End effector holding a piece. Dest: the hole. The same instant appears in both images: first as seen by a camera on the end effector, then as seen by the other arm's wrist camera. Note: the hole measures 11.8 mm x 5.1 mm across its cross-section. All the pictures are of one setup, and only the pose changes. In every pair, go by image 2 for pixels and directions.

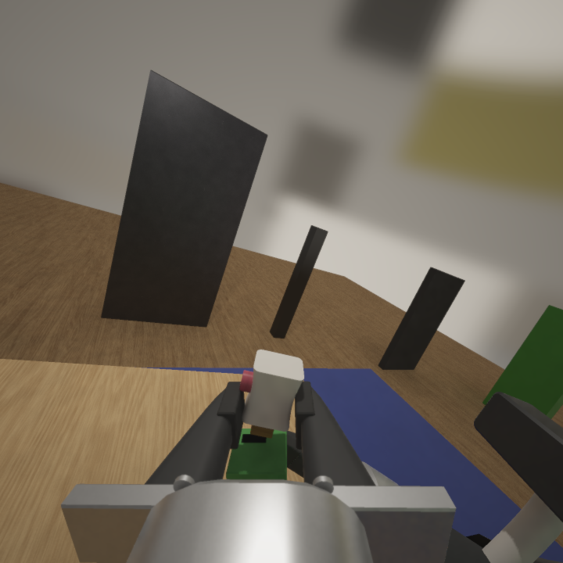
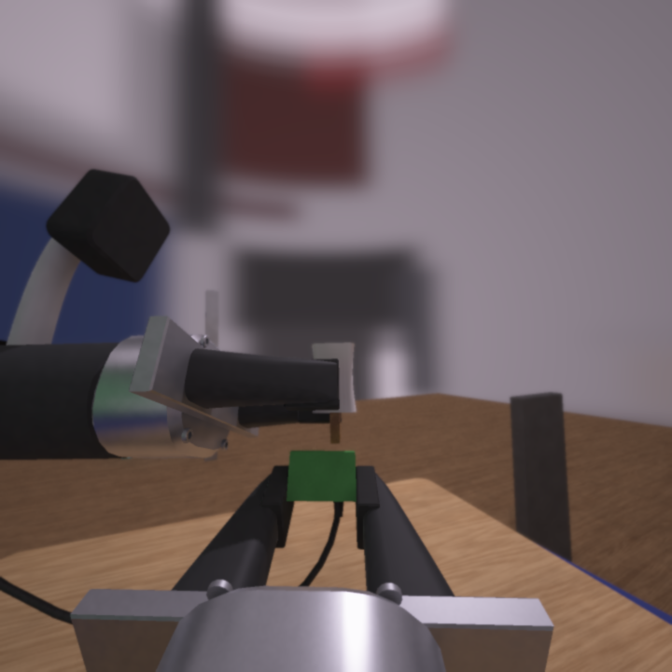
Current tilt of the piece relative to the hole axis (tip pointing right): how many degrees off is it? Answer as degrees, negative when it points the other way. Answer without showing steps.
1.4
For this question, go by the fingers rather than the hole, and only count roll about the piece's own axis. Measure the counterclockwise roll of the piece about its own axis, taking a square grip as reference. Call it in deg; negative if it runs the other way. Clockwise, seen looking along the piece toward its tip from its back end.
-0.1
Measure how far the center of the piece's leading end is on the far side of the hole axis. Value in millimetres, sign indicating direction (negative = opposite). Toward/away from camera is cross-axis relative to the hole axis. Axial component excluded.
-3.6
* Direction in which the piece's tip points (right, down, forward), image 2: [0.02, 0.98, -0.18]

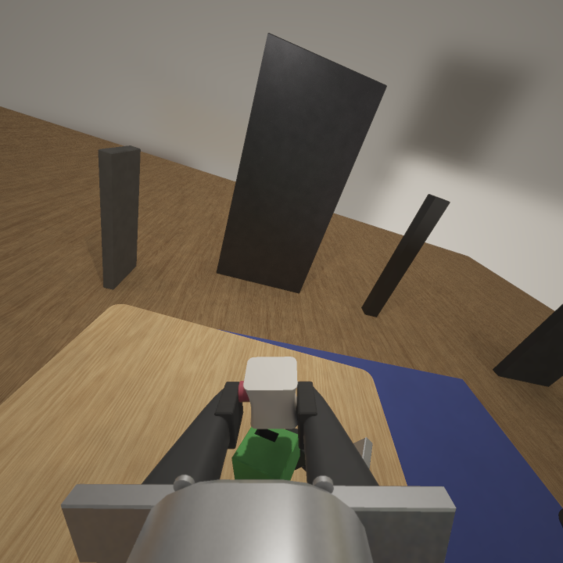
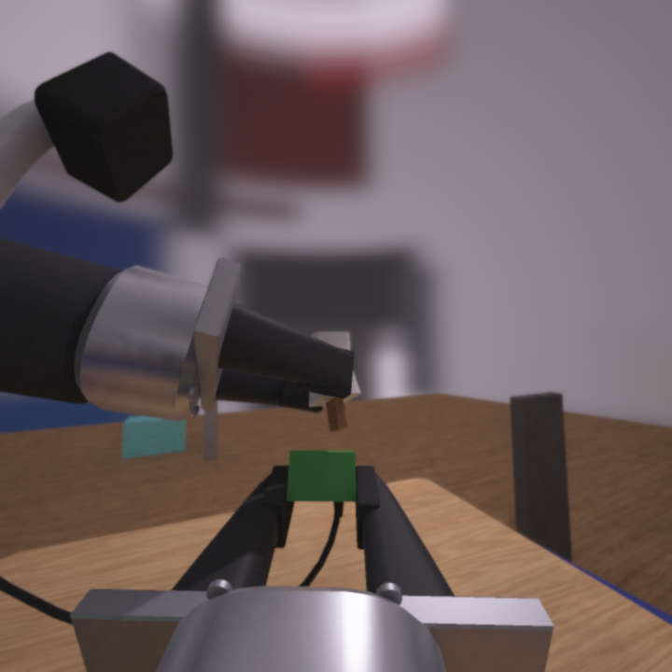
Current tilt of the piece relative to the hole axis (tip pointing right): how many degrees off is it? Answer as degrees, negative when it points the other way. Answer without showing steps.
9.1
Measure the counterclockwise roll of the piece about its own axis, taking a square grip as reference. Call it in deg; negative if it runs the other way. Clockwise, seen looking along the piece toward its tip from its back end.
-0.3
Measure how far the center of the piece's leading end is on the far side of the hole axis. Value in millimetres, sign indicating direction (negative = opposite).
-5.5
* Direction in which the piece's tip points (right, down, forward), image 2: [0.15, 0.92, -0.37]
